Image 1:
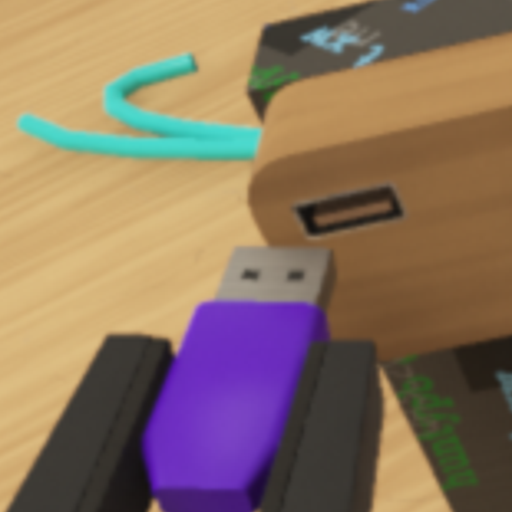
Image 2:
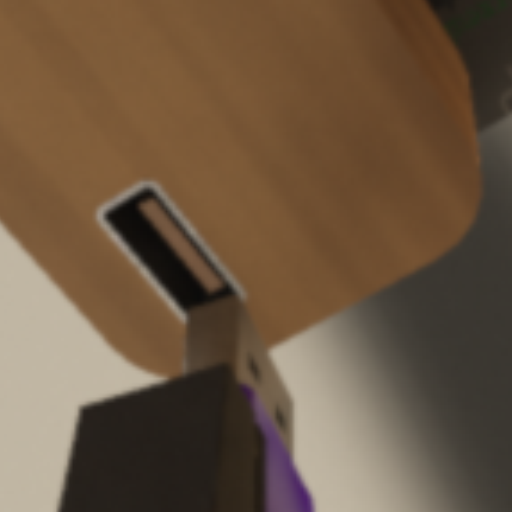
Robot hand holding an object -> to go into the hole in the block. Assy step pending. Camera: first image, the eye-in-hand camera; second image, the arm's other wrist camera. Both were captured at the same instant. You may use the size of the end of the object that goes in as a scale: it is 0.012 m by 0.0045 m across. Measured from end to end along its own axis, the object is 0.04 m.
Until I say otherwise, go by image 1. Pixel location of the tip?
x=286, y=260
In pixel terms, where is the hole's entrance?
x=350, y=211
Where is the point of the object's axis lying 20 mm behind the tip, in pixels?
x=248, y=371
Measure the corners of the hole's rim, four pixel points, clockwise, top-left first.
x=294, y=206, x=391, y=185, x=405, y=216, x=309, y=237
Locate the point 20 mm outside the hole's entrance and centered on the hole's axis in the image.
x=335, y=314
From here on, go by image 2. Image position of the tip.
x=241, y=355
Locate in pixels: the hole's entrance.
x=172, y=256
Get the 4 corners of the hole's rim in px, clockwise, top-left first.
x=100, y=214, x=149, y=183, x=242, y=297, x=193, y=324
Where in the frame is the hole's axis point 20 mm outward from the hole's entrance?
x=143, y=400
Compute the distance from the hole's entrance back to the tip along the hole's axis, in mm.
5
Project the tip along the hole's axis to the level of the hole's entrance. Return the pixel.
x=245, y=319
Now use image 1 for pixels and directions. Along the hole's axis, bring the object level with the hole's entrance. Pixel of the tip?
x=291, y=234
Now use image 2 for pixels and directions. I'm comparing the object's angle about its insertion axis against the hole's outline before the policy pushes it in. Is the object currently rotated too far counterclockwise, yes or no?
No.
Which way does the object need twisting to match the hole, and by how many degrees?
Counterclockwise, 13.3°
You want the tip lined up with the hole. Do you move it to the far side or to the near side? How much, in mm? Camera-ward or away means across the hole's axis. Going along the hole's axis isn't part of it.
5 mm to the near side
